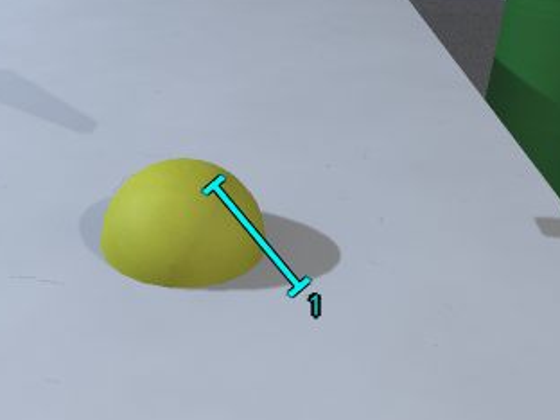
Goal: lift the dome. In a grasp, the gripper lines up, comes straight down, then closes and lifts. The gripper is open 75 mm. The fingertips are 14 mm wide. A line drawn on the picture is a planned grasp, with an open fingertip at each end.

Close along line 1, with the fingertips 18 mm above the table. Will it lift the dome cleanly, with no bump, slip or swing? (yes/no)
no
